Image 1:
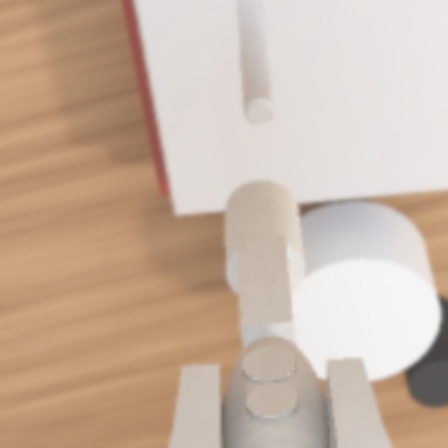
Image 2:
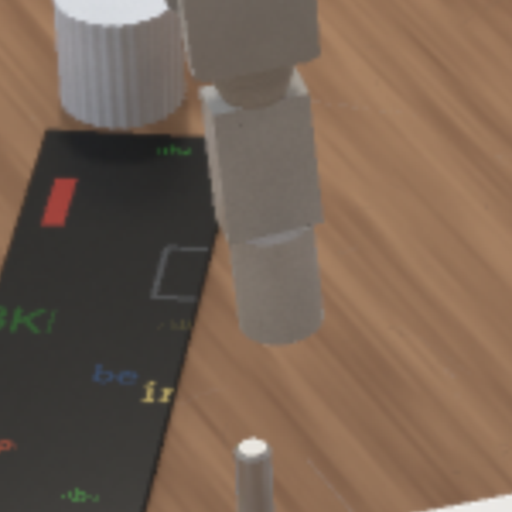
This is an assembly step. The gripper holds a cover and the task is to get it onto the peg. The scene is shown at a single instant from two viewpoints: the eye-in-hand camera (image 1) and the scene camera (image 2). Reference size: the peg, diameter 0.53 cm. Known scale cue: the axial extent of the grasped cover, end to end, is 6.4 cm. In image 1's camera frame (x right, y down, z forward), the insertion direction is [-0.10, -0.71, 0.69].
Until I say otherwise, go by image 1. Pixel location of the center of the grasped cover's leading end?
[261, 210]
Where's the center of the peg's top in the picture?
[259, 113]
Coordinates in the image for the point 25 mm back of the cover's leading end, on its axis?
[267, 303]
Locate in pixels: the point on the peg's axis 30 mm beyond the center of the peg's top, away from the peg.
[267, 218]
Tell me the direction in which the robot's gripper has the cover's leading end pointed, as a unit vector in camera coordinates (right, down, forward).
[-0.09, -0.67, 0.74]
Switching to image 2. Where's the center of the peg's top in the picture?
[252, 447]
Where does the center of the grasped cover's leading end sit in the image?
[281, 320]
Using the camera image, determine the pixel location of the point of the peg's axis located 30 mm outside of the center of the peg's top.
[244, 272]
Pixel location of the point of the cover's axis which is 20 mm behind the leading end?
[267, 203]
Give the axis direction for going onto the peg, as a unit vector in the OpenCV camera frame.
[0.01, 0.81, 0.59]
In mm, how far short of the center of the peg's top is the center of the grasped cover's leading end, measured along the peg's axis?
21.5 mm
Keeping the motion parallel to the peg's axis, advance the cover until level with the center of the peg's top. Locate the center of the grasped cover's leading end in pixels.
[286, 444]
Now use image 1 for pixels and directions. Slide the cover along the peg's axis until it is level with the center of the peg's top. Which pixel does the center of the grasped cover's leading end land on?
[255, 137]
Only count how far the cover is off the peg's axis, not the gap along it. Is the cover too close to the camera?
No.
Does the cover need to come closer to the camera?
Yes.
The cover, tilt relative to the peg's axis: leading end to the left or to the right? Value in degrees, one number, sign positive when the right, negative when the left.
0
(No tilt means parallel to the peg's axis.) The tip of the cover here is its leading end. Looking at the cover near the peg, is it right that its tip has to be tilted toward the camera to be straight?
Yes
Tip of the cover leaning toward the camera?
No
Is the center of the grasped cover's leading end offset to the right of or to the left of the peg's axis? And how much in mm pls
0.9 mm left
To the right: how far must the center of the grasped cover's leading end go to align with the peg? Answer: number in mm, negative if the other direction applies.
0.9
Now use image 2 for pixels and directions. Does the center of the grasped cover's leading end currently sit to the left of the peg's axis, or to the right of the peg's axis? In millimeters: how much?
4.9 mm right
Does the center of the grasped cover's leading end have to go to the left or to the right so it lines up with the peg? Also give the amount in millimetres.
4.9 mm left
